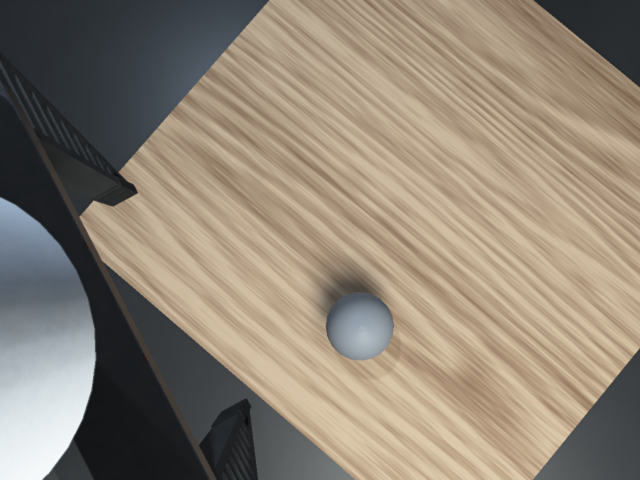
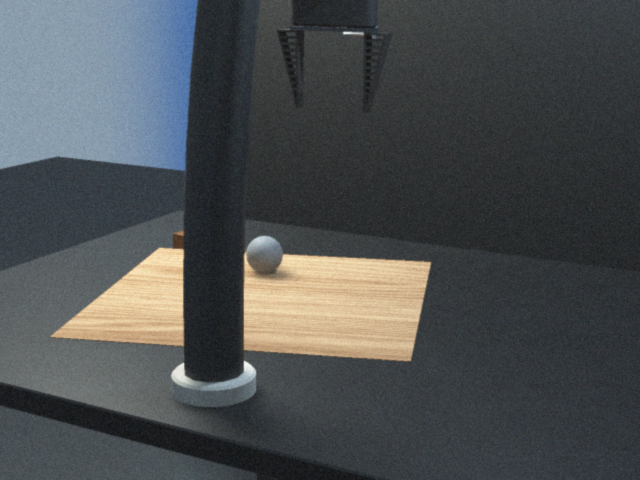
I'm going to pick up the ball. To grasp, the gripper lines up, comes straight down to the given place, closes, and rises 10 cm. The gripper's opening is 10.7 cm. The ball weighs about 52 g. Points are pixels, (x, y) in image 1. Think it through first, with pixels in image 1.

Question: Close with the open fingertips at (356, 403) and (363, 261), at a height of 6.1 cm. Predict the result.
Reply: Way in: clear.
Between the pads: nothing. They close 0.6 cm short of it.
Answer: The fingers miss it, and close on air.
